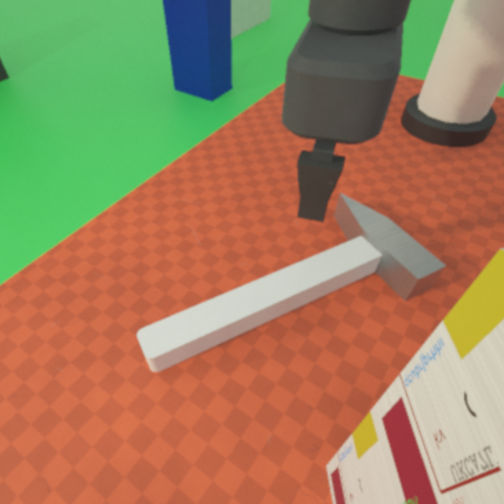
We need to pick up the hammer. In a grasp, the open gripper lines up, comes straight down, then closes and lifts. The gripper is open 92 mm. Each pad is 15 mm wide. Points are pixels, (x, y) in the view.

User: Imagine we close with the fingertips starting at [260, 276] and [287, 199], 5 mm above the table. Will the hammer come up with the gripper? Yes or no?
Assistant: No
